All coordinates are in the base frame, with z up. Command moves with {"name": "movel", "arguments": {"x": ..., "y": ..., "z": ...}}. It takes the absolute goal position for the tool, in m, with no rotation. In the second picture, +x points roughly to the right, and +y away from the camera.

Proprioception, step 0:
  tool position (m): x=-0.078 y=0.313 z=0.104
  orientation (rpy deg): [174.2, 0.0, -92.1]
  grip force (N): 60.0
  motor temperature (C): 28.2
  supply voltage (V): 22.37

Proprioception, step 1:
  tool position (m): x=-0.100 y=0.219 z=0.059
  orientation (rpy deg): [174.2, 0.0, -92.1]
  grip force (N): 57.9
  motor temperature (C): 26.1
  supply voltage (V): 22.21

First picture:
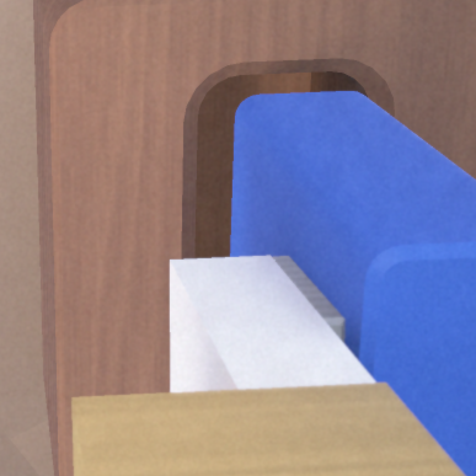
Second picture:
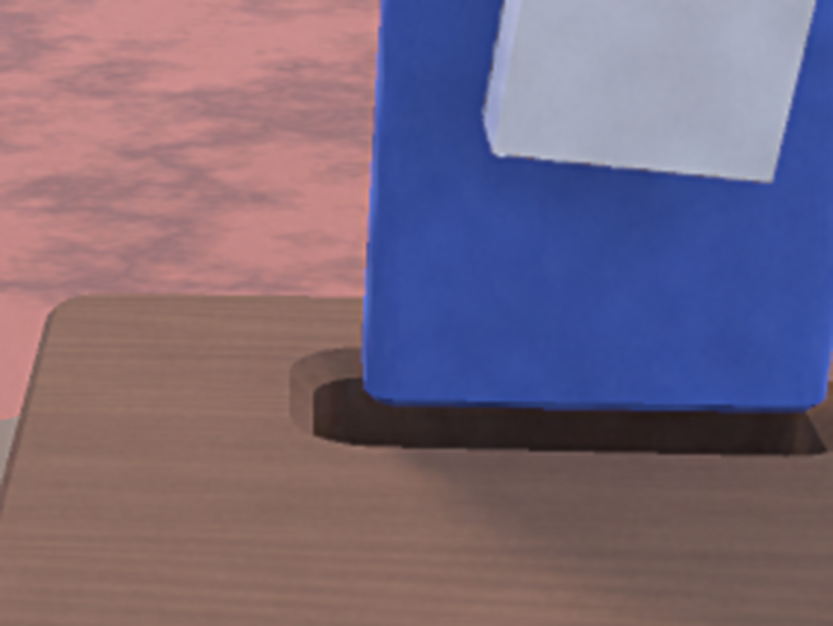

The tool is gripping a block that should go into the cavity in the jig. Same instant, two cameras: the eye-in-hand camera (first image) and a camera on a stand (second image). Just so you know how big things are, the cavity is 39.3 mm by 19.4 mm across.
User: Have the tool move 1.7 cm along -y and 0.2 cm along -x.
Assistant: {"name": "movel", "arguments": {"x": -0.102, "y": 0.202, "z": 0.059}}
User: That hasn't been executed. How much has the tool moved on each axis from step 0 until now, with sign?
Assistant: x=-0.022 y=-0.094 z=-0.045
